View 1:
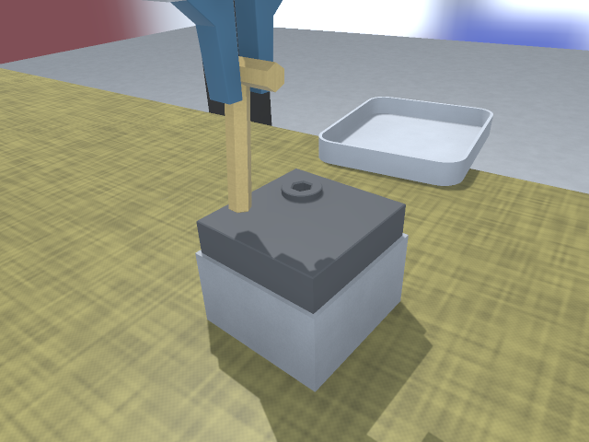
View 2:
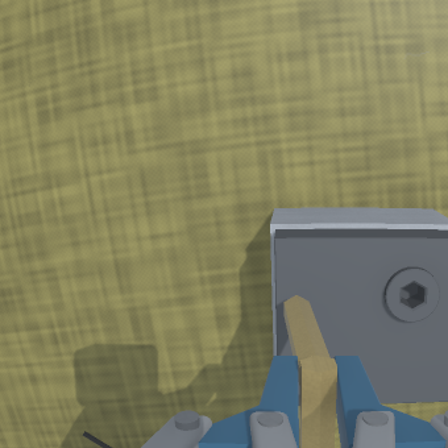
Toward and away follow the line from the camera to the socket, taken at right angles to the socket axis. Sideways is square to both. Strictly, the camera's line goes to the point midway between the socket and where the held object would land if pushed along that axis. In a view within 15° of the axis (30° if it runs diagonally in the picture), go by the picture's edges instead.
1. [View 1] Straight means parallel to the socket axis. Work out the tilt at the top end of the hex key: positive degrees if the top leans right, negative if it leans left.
+4°
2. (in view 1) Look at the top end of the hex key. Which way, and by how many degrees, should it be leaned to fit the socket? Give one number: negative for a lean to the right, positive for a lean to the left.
+4°
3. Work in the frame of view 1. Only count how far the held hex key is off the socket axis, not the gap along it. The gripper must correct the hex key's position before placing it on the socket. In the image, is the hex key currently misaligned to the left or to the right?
To the left
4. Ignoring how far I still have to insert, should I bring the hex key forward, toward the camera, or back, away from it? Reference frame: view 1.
I should bring it back.
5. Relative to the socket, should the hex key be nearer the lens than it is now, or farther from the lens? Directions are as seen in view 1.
Farther
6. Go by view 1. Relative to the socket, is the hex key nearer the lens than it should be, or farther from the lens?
Nearer
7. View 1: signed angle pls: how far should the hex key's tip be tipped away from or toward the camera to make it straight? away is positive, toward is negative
+4°
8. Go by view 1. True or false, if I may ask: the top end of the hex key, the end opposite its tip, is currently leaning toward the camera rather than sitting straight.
False
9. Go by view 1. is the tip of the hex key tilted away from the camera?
no
